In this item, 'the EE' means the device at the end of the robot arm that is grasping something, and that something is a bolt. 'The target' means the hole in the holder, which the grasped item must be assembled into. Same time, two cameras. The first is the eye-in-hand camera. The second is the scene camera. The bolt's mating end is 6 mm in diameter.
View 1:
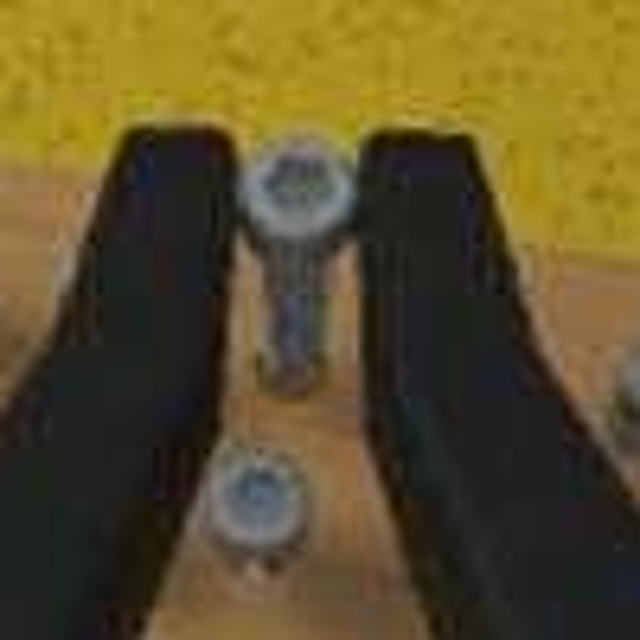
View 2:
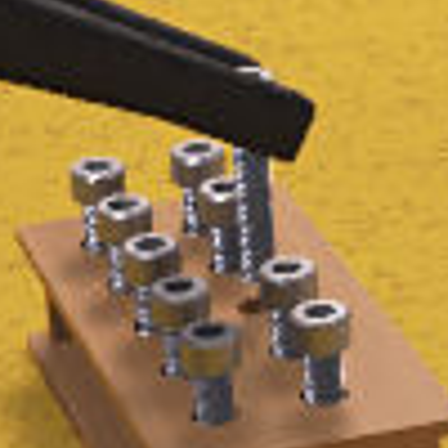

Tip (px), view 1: [293, 349]
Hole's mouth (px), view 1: [292, 368]
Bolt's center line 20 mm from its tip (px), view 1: [295, 263]
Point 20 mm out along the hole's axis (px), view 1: [293, 287]
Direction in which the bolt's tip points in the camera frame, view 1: [0.01, 0.45, 0.89]
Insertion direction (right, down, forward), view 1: [0.01, 0.45, 0.89]
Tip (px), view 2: [258, 277]
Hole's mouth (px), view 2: [260, 306]
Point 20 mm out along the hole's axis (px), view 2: [252, 191]
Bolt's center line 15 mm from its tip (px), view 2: [253, 191]
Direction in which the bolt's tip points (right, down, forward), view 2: [0.06, 0.88, 0.47]
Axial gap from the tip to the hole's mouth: 5.0 mm
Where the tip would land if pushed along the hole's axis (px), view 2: [260, 306]
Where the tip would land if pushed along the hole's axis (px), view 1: [293, 368]
